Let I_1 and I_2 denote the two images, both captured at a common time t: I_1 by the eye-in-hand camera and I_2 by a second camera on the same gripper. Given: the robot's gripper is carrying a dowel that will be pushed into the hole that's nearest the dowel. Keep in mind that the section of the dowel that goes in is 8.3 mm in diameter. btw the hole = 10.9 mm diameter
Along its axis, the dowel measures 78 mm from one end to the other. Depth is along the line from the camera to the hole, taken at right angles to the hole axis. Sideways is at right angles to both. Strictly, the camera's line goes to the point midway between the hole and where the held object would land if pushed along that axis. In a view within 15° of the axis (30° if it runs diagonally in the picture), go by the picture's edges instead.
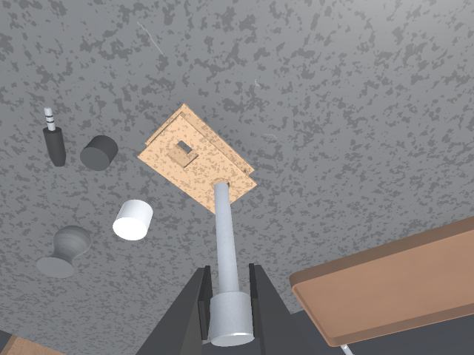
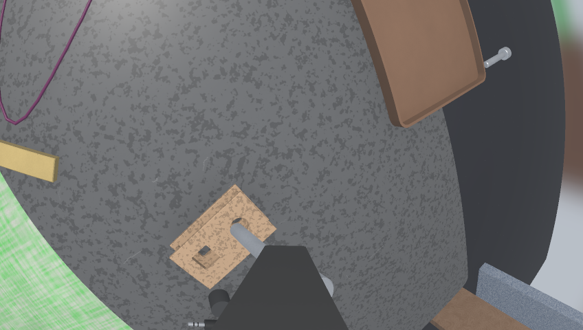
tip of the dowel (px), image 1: (221, 185)
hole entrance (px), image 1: (220, 185)
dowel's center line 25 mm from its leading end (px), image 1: (223, 221)
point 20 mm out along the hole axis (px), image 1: (219, 208)
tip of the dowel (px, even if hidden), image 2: (235, 229)
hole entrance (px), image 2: (239, 226)
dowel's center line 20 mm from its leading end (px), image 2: (249, 241)
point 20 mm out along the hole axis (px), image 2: (247, 241)
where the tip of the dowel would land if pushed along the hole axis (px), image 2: (234, 226)
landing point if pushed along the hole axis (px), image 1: (221, 181)

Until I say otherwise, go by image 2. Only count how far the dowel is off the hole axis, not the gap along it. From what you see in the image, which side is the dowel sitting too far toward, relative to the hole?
The left

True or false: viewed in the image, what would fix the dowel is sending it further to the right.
True

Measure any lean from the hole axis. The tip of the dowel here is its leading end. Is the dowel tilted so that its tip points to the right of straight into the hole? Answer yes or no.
no

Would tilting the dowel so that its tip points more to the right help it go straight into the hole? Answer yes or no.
yes

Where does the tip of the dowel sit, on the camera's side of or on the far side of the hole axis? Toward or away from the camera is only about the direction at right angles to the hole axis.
camera's side

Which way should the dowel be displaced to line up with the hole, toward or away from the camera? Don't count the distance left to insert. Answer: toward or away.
away

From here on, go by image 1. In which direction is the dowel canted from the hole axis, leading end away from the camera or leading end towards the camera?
towards

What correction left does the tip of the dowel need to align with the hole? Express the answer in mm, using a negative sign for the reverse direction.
0.4
